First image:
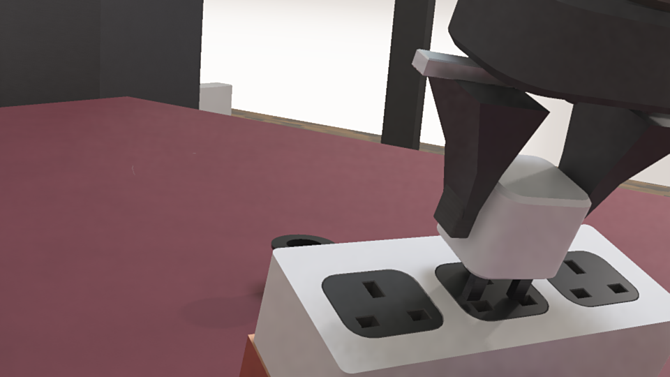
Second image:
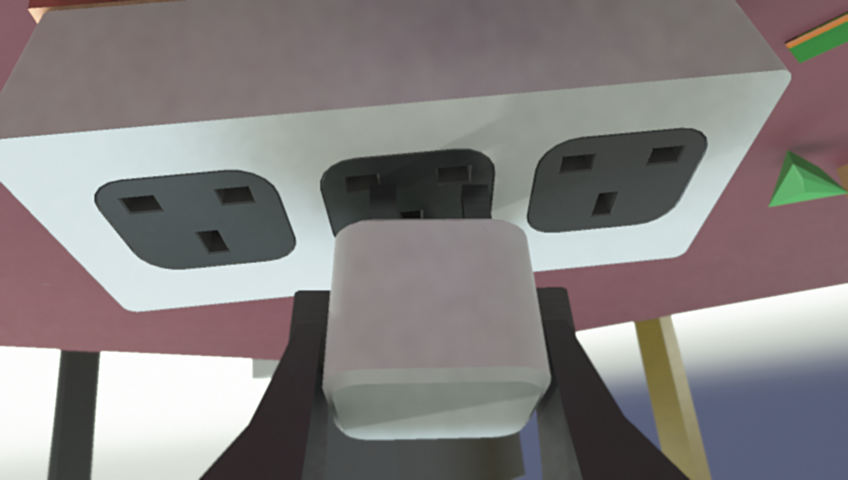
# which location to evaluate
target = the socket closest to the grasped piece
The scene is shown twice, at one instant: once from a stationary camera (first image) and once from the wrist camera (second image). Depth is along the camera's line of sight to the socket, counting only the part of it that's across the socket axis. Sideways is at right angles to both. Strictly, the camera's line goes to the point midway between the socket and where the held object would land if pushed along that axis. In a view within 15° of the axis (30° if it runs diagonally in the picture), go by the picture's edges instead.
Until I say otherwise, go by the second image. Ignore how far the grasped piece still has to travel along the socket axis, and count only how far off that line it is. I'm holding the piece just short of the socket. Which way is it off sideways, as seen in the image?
Right.

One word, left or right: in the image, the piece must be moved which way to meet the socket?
left

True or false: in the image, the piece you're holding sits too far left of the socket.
False

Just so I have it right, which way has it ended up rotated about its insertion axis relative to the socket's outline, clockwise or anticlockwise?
Clockwise

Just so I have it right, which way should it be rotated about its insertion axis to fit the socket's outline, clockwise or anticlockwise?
Anticlockwise

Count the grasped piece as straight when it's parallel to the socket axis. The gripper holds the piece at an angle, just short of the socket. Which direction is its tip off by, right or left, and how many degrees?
Right, 4.0 degrees

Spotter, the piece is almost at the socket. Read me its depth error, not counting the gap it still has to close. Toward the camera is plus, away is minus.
-2.8 mm

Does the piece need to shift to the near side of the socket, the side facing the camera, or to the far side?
near

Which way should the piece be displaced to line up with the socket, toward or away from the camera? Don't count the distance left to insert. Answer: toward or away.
toward
